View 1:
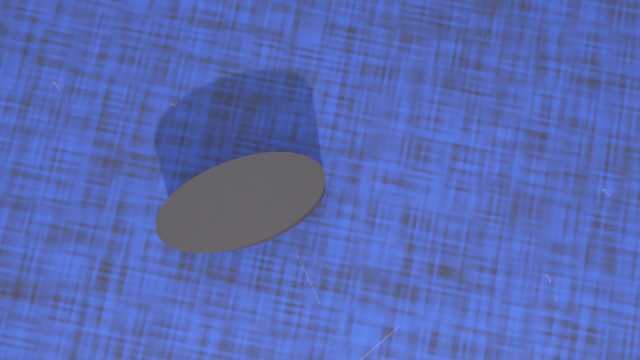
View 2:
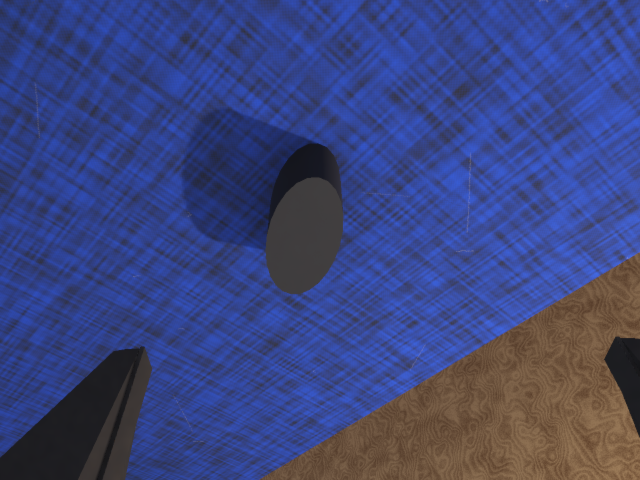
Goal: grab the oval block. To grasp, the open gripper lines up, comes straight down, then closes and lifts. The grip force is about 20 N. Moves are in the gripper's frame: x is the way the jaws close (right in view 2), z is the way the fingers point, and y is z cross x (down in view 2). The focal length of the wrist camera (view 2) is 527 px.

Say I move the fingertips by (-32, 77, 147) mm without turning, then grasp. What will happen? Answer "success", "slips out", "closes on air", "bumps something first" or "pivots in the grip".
success
